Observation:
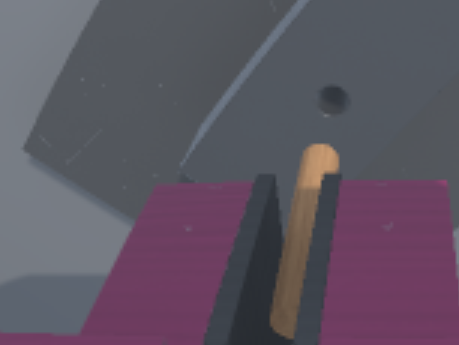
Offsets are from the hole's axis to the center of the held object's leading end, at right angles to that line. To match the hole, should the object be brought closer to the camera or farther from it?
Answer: Farther
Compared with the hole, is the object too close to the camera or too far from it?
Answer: Too close
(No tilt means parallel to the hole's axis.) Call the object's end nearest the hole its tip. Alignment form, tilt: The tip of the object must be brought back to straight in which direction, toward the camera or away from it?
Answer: The tip must be brought back 3° away from the camera.
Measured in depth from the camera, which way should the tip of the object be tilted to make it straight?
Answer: Away from the camera
